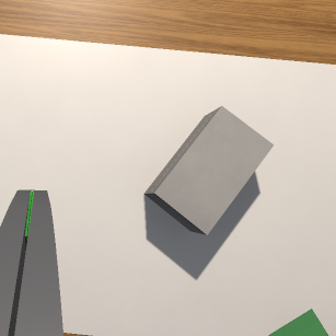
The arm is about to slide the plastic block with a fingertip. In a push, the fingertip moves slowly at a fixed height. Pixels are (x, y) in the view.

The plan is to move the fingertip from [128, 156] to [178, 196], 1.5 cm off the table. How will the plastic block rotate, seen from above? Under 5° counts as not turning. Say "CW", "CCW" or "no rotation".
CCW

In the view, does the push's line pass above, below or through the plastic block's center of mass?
Below it

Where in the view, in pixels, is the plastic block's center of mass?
[205, 170]
